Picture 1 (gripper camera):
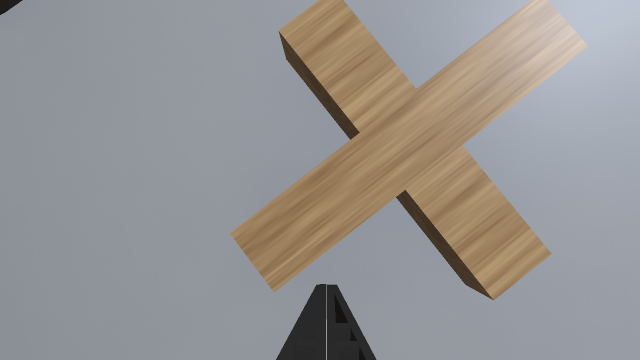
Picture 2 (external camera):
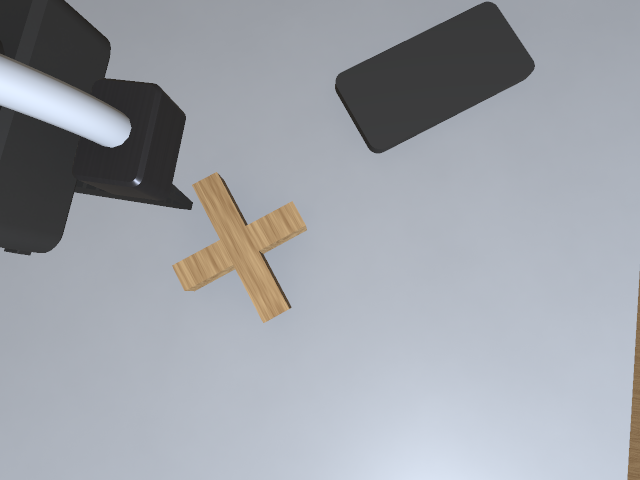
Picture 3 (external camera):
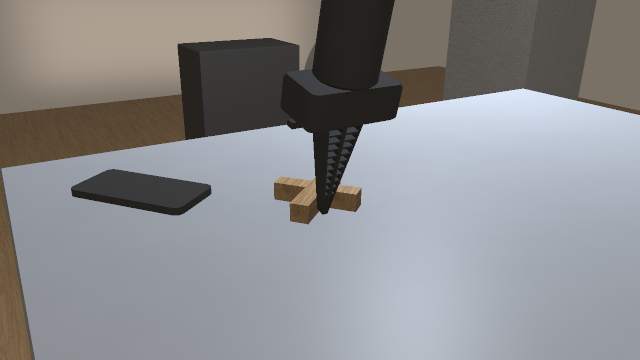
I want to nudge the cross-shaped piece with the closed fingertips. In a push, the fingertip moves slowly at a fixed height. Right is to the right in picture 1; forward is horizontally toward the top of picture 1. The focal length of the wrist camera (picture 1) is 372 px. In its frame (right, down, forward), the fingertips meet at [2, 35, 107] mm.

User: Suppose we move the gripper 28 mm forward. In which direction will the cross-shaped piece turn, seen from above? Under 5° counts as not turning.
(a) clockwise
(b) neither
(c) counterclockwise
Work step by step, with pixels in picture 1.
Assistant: The push goes from [326, 301] to [325, 204].
In picture 1, it goes mostly up.
The center of mass is at [403, 145].
The push's line passes left of the center of mass.
Pushing up, left of the center of mass, turns it clockwise.
Answer: a

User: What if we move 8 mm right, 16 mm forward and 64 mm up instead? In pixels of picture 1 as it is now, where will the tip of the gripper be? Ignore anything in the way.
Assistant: [391, 299]

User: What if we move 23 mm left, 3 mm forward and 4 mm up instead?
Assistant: [245, 293]
